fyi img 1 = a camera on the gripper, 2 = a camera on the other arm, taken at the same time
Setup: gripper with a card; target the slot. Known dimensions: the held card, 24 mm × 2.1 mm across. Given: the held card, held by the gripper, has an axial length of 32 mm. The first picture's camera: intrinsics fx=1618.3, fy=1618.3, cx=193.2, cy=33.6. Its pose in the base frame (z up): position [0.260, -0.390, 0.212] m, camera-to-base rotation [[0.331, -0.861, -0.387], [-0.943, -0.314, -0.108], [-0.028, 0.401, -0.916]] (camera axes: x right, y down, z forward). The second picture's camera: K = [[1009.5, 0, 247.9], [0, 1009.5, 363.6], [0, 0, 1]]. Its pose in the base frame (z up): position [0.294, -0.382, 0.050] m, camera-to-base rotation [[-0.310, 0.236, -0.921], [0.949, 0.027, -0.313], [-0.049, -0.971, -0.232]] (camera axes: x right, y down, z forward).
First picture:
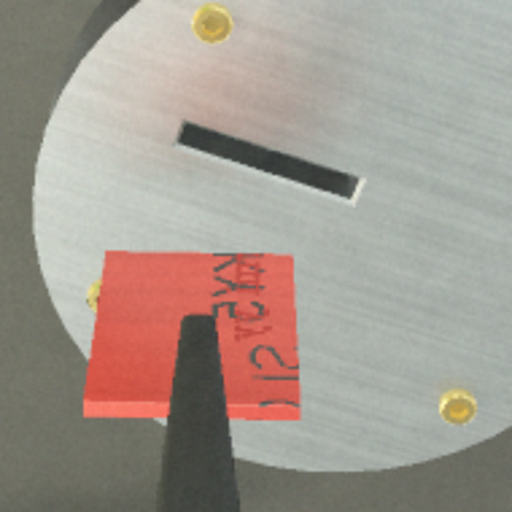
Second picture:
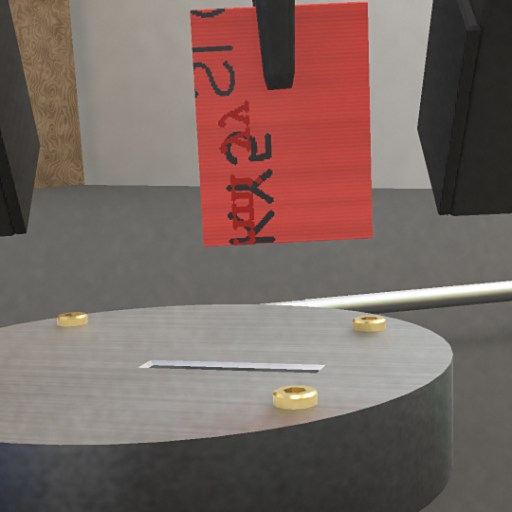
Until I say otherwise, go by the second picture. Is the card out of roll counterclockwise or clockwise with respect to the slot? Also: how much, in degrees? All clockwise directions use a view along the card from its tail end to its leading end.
19° counterclockwise

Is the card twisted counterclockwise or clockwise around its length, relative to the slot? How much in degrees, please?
19° counterclockwise

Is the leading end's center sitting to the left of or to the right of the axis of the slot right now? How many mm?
9.0 mm right

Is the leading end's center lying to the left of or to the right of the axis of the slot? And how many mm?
9.0 mm right

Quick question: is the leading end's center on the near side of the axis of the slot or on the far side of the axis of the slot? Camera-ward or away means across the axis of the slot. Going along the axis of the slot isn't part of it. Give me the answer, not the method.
far side

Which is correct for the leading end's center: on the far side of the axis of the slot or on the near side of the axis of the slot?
far side

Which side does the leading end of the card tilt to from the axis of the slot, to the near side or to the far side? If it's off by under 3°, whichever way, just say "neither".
neither
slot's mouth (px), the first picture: (269, 163)
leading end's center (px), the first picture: (199, 258)
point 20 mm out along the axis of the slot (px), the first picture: (271, 239)
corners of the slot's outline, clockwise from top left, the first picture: (185, 124), (360, 181), (351, 202), (177, 145)
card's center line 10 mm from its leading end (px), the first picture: (197, 301)
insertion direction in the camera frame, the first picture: [0.03, -0.40, 0.92]
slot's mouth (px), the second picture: (230, 366)
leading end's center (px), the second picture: (287, 242)
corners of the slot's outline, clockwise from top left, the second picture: (143, 366), (152, 361), (320, 365), (313, 371)
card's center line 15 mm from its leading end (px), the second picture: (283, 134)
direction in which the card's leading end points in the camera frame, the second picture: [0.05, 0.97, 0.23]
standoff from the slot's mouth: 16.6 mm
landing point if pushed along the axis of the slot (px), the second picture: (292, 354)
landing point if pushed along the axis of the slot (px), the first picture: (202, 195)
